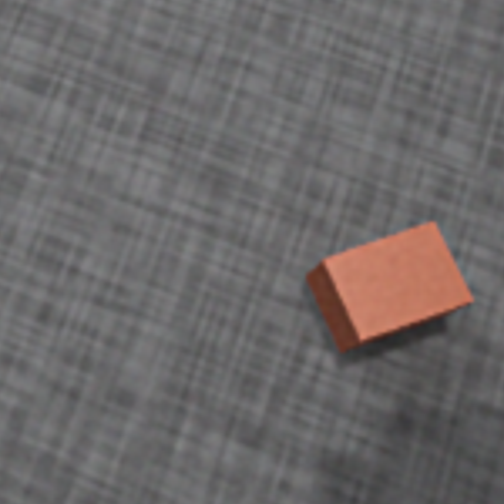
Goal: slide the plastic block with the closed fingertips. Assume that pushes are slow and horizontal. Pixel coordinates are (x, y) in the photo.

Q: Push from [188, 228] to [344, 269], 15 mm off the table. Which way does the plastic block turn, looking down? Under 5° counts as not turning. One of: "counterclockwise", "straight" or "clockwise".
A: straight
